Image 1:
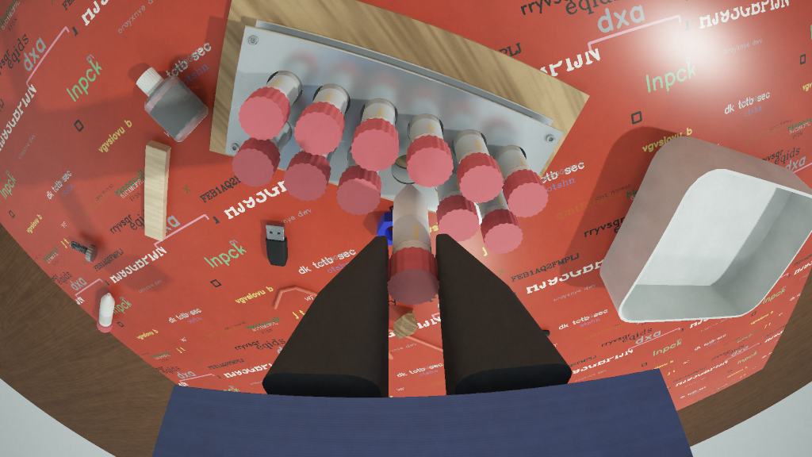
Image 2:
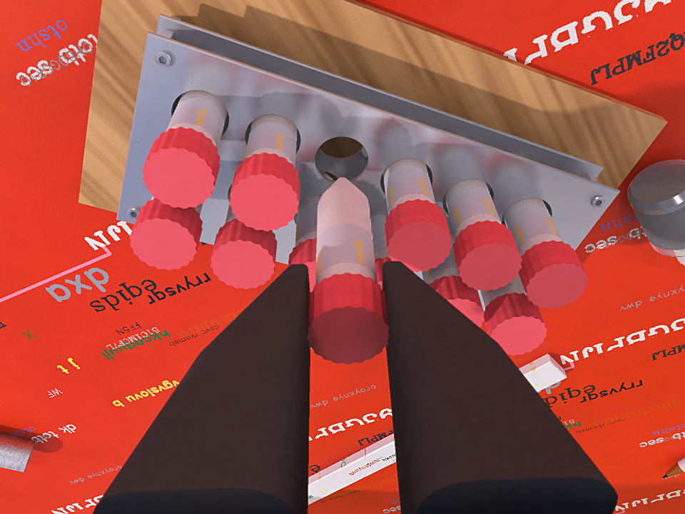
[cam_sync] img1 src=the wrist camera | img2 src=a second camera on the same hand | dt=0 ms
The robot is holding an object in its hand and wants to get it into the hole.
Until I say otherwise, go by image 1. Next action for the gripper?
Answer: Shift the object 1.0 mm closer to the camera. Then push it straight in.
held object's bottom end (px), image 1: (409, 187)
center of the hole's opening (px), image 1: (408, 169)
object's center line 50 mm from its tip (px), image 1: (412, 261)
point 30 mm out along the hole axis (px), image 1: (409, 205)
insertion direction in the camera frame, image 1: [-0.02, -0.63, 0.78]
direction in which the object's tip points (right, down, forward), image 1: [-0.02, -0.63, 0.78]
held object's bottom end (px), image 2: (342, 182)
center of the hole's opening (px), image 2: (341, 160)
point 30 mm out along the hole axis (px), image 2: (343, 215)
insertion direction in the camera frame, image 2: [-0.02, -0.63, 0.78]
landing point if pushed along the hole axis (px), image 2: (341, 158)
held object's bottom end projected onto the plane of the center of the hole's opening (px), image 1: (408, 171)
